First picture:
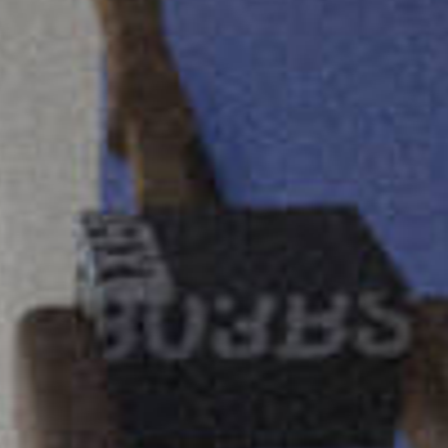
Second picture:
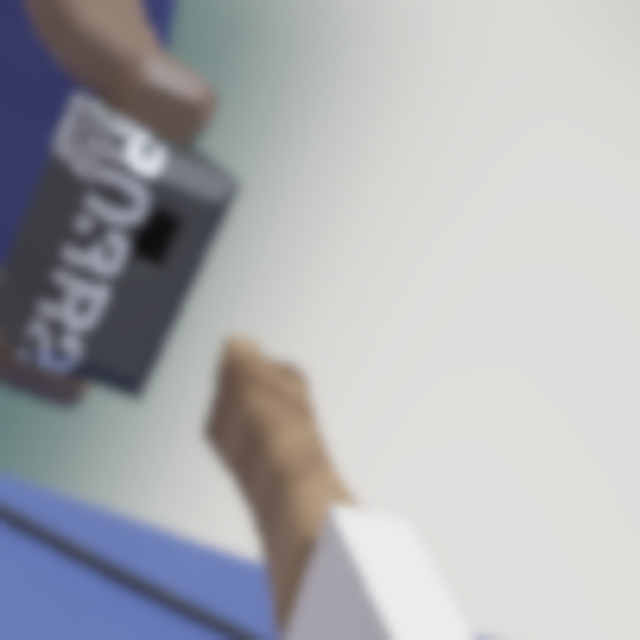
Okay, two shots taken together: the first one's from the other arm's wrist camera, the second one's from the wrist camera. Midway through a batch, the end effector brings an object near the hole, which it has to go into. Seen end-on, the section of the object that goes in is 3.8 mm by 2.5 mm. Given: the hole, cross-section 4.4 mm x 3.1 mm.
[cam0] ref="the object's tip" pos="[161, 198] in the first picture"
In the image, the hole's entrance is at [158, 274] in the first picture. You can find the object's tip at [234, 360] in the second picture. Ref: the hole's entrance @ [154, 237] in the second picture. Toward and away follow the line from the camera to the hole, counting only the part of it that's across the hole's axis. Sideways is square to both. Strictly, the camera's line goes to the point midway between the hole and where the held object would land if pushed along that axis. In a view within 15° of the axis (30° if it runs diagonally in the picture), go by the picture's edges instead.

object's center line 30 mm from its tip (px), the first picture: [134, 37]
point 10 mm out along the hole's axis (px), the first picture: [138, 219]
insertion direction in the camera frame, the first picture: [-0.02, 0.45, -0.89]
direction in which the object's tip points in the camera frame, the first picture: [-0.07, 0.58, -0.81]
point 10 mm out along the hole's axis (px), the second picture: [189, 270]
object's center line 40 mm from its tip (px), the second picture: [323, 562]
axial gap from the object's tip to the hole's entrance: 19.9 mm
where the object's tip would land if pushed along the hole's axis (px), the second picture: [163, 288]
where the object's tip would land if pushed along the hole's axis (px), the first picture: [204, 304]

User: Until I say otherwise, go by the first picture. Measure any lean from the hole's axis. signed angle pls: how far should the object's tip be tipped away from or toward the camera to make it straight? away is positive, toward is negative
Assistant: -6°

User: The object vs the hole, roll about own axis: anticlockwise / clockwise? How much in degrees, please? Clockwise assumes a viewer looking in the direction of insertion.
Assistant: anticlockwise, 9°

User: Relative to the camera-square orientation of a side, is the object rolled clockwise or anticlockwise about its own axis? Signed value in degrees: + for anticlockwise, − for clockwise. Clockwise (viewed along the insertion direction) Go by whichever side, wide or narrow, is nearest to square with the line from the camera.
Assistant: 21

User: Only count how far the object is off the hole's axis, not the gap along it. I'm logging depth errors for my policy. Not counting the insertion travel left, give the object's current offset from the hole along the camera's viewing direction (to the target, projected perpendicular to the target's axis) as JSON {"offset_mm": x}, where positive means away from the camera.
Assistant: {"offset_mm": 3.4}

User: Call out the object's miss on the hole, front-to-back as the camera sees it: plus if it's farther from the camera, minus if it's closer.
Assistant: +3.4 mm

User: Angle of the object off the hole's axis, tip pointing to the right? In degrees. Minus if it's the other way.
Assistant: -6

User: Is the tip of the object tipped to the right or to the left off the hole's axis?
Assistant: left

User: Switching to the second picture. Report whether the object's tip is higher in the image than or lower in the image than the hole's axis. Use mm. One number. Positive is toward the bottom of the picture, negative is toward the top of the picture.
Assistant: 3.9

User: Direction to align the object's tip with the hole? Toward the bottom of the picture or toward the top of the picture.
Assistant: up
